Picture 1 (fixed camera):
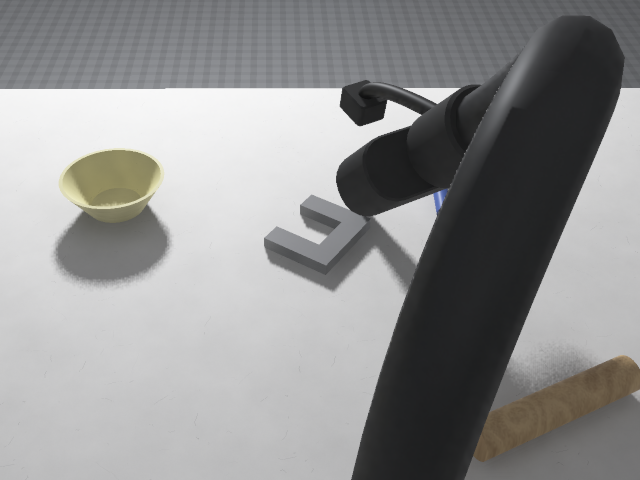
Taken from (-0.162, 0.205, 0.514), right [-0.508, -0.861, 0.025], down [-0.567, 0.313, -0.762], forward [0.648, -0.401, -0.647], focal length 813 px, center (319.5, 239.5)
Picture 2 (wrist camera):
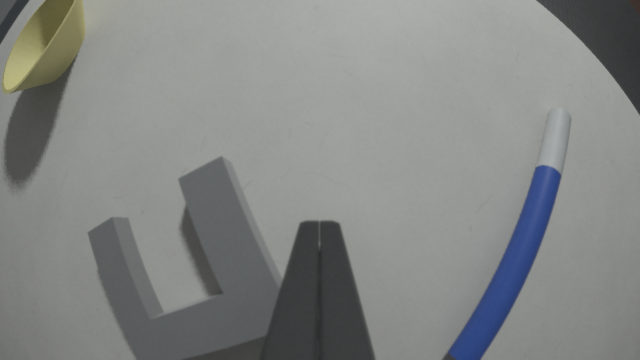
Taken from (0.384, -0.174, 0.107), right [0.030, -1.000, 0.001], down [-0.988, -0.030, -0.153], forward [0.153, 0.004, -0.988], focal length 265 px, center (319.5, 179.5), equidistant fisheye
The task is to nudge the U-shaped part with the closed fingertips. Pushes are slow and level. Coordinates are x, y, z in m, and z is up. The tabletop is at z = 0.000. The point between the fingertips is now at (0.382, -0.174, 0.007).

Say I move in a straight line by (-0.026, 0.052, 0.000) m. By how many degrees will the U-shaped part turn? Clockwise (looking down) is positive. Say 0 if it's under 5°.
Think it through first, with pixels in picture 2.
The push goes from (319, 224) to (192, 279).
In picture 2, it goes mostly left.
The center of mass is at (181, 286).
The push's line passes through the center of mass.
Pushing left, through the center of mass, slides it with almost no turn.
Answer: 0

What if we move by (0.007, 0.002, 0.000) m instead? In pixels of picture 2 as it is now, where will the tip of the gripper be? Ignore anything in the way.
(314, 205)

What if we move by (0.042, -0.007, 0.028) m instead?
(347, 85)
